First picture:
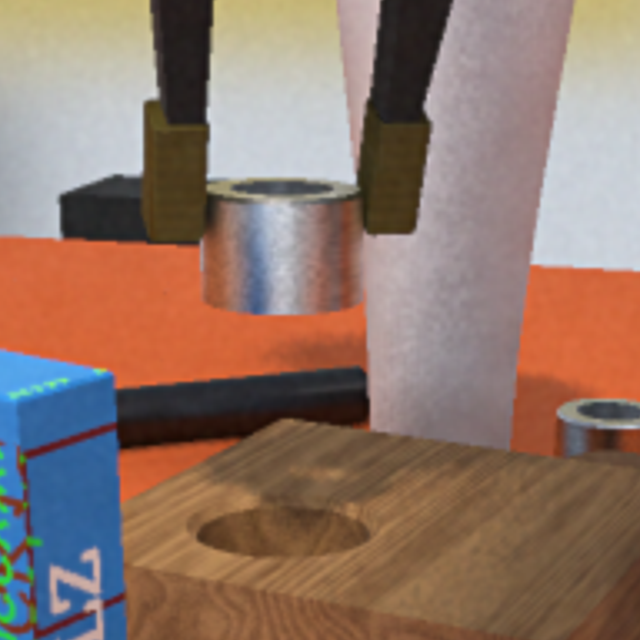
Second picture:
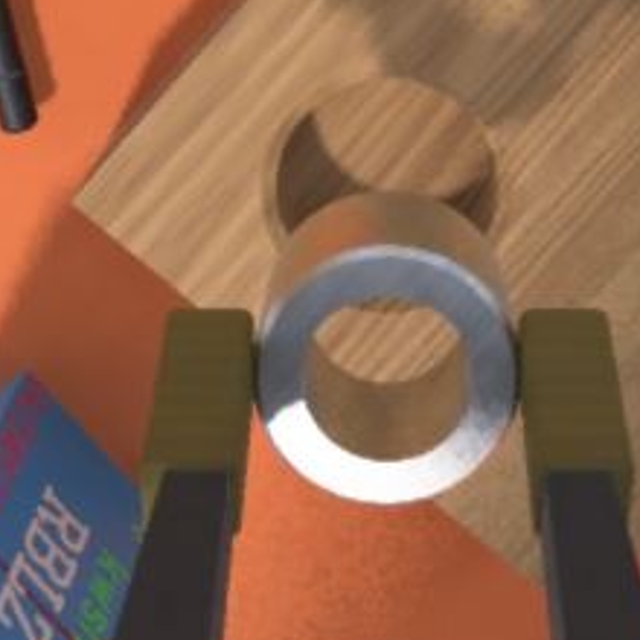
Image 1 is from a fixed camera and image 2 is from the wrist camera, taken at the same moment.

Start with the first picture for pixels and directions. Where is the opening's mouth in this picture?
(283, 524)

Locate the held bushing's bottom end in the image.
(282, 298)

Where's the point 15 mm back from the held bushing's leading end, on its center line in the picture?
(281, 211)

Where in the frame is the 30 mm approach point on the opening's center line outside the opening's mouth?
(283, 366)

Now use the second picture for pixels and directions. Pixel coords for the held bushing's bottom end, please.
(386, 308)

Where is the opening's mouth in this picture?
(387, 192)

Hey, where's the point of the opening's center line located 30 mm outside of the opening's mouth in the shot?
(387, 268)

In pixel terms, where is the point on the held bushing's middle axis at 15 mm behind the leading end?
(386, 363)

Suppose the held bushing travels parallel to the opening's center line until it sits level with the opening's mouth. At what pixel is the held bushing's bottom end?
(386, 192)

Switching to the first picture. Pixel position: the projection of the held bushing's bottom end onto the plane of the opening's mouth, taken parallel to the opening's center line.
(283, 524)

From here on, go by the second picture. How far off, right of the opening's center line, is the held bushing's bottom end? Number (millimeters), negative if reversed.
-0.1
